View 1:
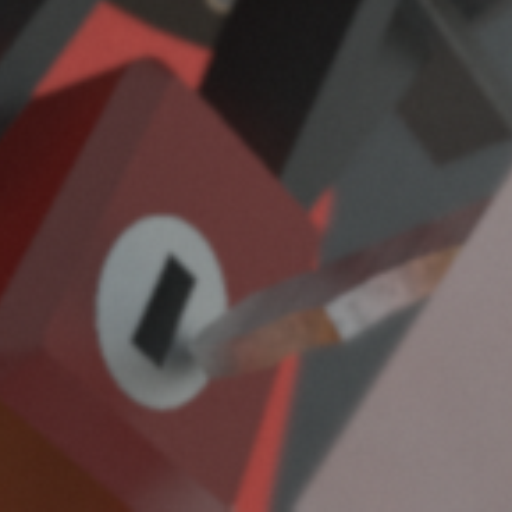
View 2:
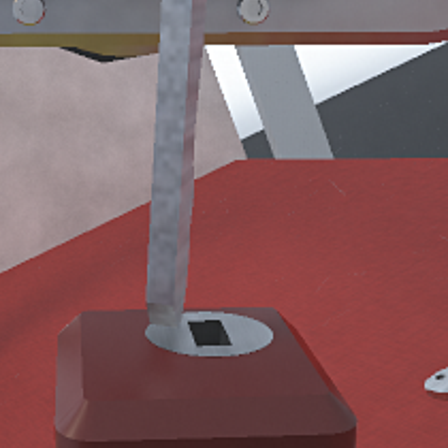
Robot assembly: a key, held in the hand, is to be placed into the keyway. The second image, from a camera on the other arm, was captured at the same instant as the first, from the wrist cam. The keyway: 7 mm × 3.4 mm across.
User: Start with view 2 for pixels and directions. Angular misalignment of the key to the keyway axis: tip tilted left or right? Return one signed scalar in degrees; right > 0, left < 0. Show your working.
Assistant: Tip at (165,322)
20 mm back along its center line: (177,119)
If it were straight, that would be at (167,117)
The difference has a component of 10.9 px right
At about 10.83 px/mm, that's 10.9 / 10.83 = 1.0 mm
Its tail end leans asin(1.0 / 20) = 3° that way, so its tip points left
Answer: -3

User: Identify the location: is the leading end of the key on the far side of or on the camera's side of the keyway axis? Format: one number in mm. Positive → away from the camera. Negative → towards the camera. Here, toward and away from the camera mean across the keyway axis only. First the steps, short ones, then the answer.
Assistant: View 2: tip at (165,322), keyway at (208,333)
View 1: tip at (204,353), keyway at (164,309)
Let g be the gap along the axis, d the offset away from view 2's camera, and s the offset to the right in view 2
s ≈ -4.2 mm
In view 2 it looks 0.9 mm out along the axis: 0.94 g + 0.34 d + 0.01 s = 0.9
In view 1 it looks 2.0 mm out along the axis: 0.76 g - 0.51 d - 0.4 s = 2.0
Solving: g = 0.8 mm, d = 0.6 mm
Answer: 0.6

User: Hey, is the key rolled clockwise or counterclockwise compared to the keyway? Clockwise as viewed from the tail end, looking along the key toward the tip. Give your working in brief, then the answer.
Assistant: Across its tip, its midline runs from (152,320) to (179,324)
Matched to the keyway, that would run from (152,322) to (179,322)
So it's rolled about 20° clockwise
Answer: clockwise
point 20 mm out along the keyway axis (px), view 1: (412,228)
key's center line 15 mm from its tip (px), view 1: (384,280)
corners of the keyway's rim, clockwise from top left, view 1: (169,250), (197,278), (160,371), (128,342)
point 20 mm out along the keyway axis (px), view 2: (212,127)
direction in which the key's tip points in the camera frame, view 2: [-0.05, 0.97, 0.24]
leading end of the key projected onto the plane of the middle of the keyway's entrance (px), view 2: (165,330)
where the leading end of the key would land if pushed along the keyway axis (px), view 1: (194,356)

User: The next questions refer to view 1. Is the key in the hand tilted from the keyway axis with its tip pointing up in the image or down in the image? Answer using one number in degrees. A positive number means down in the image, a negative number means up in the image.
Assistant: 4

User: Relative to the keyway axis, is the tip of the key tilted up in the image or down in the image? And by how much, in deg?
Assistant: 4° down
